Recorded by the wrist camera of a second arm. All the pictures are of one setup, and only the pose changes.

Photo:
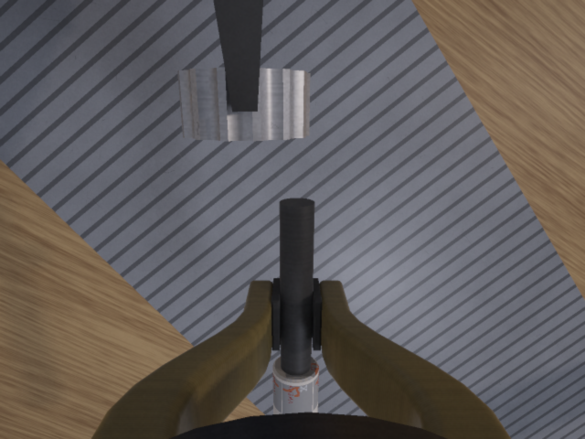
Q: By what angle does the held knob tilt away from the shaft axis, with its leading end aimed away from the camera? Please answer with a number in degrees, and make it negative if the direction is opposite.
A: 0

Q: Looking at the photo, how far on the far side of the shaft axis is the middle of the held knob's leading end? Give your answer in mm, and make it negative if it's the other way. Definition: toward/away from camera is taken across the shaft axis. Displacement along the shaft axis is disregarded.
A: 3

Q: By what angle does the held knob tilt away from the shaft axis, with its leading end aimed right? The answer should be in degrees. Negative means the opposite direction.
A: 0
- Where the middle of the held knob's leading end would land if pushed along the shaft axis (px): [248, 199]
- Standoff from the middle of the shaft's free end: 16 mm

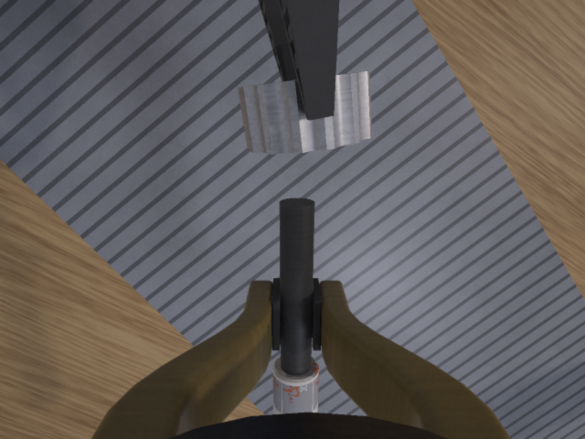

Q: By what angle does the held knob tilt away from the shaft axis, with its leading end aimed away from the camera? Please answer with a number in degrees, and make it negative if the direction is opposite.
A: 3

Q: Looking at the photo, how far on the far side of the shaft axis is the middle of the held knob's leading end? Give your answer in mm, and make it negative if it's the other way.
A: 3

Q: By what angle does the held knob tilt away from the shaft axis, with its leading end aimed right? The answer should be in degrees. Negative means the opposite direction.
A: 7
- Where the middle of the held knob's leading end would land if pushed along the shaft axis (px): [308, 199]
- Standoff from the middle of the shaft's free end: 15 mm

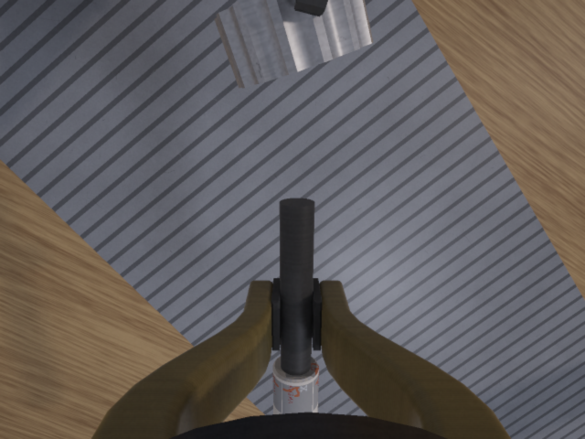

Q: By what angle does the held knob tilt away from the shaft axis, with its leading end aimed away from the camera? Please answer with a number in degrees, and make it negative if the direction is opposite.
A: 7

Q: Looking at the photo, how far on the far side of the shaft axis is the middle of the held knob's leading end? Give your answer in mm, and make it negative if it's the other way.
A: -2

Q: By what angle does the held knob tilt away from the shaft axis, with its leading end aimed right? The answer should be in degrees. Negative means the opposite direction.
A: 18
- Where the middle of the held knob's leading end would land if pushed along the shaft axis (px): [302, 204]
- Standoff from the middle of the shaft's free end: 31 mm

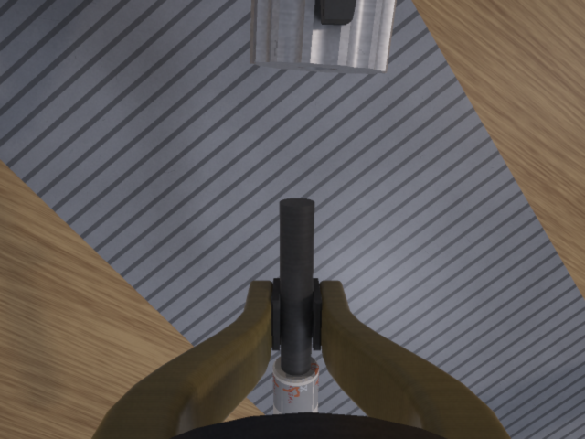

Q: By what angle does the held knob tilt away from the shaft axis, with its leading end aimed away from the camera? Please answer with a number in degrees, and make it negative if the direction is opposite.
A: 1

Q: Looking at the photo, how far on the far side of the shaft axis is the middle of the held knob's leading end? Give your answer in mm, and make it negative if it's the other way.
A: 0

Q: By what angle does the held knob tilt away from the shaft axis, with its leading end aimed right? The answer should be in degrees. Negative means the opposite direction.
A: -4
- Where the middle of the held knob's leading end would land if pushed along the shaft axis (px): [315, 202]
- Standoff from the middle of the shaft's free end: 31 mm

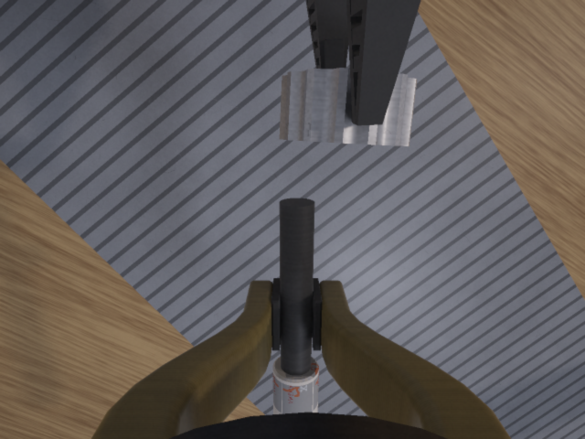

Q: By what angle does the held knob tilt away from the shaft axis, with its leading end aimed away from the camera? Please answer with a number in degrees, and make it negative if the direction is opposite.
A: -5

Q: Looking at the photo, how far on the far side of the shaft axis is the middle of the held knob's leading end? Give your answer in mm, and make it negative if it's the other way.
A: 1

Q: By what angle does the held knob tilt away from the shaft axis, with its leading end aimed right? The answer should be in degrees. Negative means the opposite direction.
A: -2
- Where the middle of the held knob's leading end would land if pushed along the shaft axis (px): [340, 202]
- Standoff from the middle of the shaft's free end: 14 mm

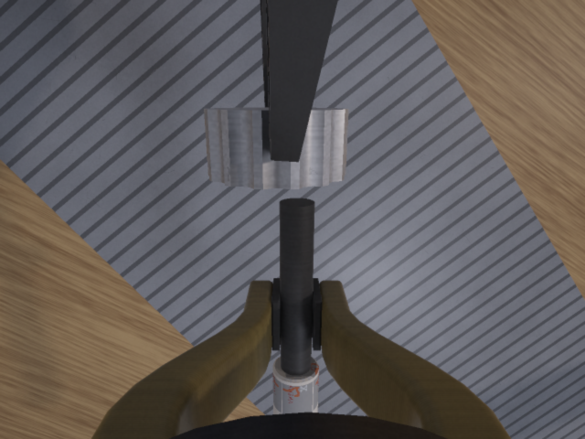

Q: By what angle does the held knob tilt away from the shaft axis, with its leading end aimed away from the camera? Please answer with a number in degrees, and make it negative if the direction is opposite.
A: 0

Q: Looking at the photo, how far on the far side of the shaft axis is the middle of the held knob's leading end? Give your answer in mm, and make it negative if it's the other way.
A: -8

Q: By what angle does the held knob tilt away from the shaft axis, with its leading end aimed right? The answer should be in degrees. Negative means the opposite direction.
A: 0
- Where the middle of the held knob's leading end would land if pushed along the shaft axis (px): [277, 210]
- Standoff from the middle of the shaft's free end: 8 mm

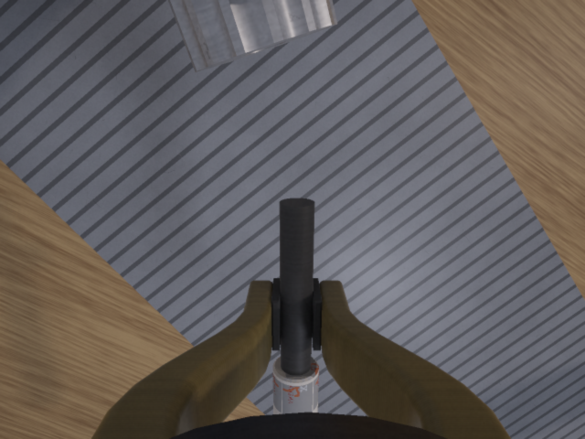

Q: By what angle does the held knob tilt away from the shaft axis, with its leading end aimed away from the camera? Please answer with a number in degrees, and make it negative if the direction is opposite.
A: 6

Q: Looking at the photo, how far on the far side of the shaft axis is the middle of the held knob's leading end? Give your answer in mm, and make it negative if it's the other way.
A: -7

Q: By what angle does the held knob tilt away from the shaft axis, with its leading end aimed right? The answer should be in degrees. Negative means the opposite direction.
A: 17
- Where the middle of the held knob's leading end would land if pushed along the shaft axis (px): [267, 209]
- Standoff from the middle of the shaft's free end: 34 mm

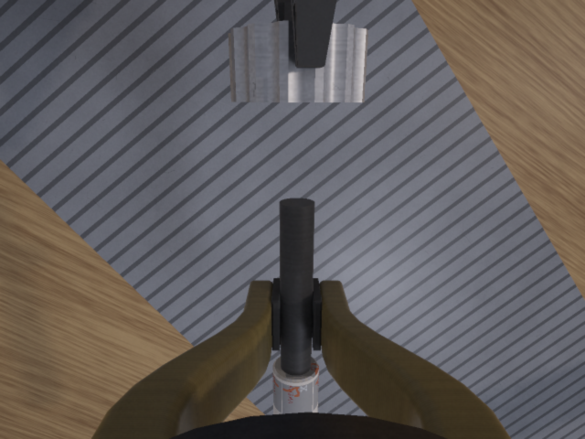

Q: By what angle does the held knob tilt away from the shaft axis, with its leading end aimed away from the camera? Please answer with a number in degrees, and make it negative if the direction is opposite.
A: 0

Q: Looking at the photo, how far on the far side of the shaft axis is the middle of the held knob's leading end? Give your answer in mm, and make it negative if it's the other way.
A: 0

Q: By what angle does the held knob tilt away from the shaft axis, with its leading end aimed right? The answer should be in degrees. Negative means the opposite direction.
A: 0
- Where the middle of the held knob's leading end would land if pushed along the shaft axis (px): [297, 202]
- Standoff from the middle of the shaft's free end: 23 mm
